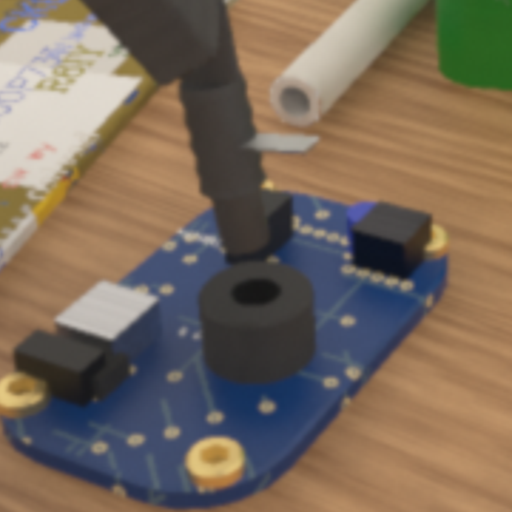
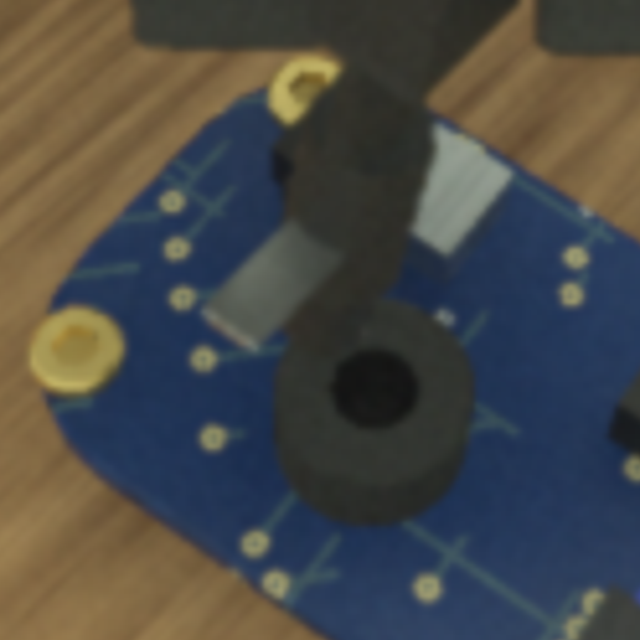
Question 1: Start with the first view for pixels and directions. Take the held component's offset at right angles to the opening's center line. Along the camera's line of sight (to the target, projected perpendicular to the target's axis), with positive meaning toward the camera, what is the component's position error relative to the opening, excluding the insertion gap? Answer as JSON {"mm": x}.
{"mm": 4}

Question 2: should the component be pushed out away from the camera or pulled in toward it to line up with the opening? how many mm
pushed out away from the camera, 4 mm

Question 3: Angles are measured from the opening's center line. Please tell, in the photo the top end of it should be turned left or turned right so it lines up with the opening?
right

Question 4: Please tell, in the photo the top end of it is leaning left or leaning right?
left

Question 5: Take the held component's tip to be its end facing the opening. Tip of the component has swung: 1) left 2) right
2

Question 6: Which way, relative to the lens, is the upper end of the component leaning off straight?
Away from the lens

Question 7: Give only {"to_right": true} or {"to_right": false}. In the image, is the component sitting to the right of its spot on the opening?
{"to_right": false}
